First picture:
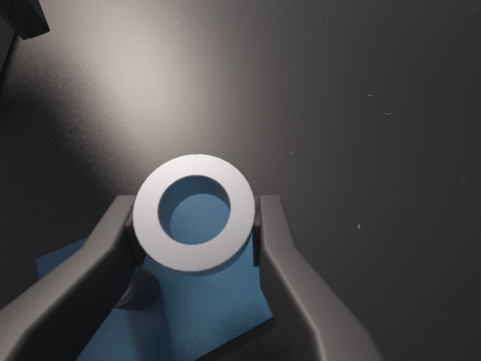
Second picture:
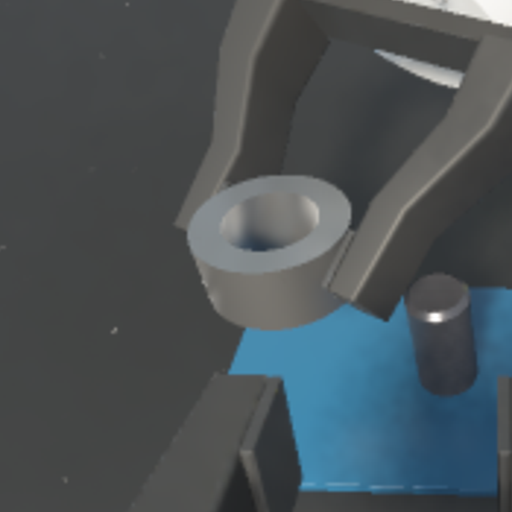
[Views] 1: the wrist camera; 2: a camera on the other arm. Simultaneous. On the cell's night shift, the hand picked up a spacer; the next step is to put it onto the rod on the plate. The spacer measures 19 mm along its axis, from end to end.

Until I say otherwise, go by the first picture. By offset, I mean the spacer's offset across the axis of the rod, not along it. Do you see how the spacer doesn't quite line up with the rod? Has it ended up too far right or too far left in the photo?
It's ended up too far right.

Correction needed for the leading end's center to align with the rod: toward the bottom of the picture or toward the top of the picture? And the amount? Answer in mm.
down, 20.3 mm

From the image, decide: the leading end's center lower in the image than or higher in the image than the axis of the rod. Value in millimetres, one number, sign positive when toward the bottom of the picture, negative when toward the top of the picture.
-20.3

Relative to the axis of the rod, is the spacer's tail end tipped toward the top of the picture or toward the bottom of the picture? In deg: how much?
down, 3.4°

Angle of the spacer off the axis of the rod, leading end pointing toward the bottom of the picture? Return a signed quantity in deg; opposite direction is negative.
-3.4
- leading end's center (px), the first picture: (201, 222)
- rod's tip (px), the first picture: (114, 281)
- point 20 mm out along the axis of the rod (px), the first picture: (90, 272)
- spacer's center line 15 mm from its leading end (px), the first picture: (195, 211)
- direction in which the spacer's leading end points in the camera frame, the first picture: [0.00, 0.39, 0.92]
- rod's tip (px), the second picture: (436, 292)
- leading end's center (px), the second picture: (286, 278)
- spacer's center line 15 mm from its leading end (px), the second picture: (274, 232)
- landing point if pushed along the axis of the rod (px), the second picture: (294, 300)
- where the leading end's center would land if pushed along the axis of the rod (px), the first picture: (203, 229)
